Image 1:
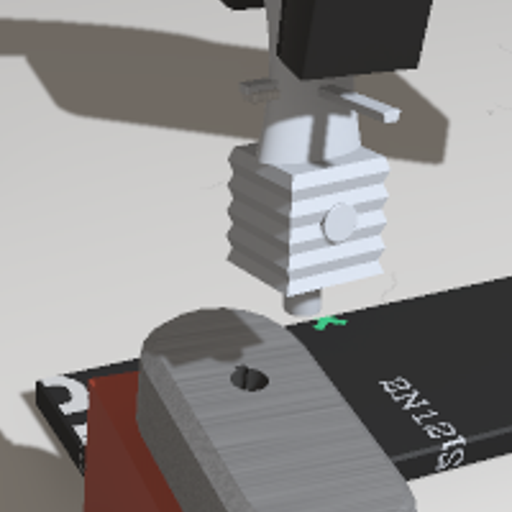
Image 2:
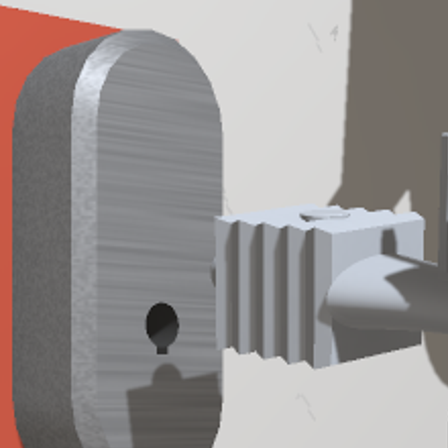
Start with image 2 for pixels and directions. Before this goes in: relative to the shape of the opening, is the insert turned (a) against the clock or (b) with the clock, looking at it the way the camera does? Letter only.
a
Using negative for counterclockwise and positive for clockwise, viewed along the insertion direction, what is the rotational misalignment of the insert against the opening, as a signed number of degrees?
-10°
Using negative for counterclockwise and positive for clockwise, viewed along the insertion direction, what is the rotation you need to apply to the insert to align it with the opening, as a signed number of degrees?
+10°
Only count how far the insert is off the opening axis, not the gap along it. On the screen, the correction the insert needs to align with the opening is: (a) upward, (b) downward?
(b) downward
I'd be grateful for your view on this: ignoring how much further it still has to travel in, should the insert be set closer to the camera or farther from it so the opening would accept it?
farther
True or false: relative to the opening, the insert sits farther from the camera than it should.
False
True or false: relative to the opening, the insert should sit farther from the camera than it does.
True
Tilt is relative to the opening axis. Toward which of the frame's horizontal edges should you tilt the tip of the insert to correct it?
Toward the bottom edge
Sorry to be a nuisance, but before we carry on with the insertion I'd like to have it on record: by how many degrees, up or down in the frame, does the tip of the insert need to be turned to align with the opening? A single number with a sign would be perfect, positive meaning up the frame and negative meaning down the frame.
-10°
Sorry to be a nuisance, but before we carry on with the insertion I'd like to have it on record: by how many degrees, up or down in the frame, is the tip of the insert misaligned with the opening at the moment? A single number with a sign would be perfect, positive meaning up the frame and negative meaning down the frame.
+10°
